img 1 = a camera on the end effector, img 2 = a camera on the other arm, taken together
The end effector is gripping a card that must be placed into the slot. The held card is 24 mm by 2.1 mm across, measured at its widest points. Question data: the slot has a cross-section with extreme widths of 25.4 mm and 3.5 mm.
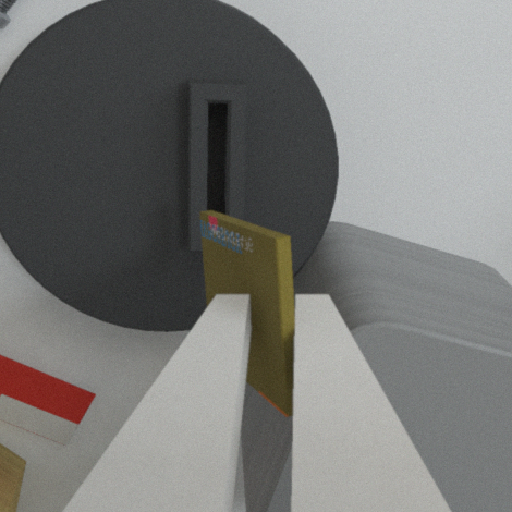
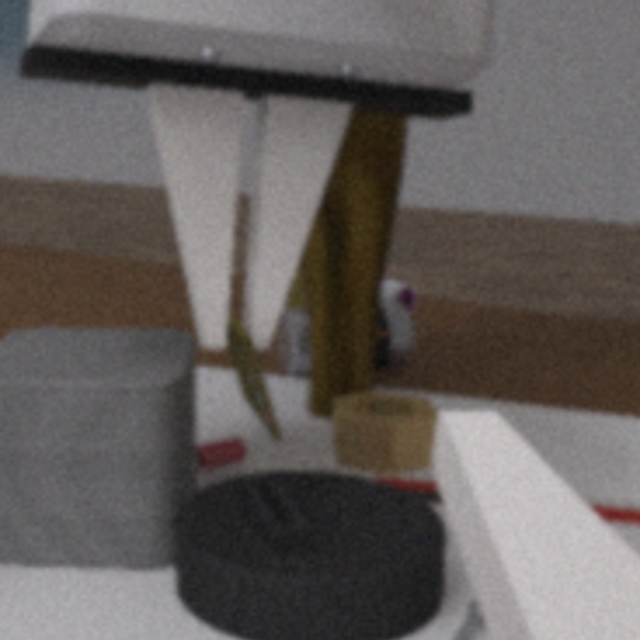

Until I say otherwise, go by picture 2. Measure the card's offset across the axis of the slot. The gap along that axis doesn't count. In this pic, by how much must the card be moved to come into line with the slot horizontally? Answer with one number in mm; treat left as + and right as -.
-3 mm
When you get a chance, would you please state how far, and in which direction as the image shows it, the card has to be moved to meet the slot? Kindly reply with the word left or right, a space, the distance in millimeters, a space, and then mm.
right 3 mm
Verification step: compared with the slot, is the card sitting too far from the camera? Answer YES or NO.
YES
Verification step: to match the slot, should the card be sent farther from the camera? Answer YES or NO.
NO
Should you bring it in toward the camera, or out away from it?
In toward the camera
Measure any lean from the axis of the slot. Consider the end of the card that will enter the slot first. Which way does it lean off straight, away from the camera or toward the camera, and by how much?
Away from the camera, 16°
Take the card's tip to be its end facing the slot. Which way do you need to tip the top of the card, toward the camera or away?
away
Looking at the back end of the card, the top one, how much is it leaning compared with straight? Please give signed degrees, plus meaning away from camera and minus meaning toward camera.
-16°
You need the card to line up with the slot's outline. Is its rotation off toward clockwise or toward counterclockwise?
It's off toward counterclockwise.
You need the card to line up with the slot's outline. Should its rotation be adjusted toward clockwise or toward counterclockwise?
It should be adjusted toward clockwise.
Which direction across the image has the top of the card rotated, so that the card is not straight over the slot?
Left
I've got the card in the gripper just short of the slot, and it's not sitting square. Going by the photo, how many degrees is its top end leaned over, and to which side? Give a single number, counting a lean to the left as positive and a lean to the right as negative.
14°
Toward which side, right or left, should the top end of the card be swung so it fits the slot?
right
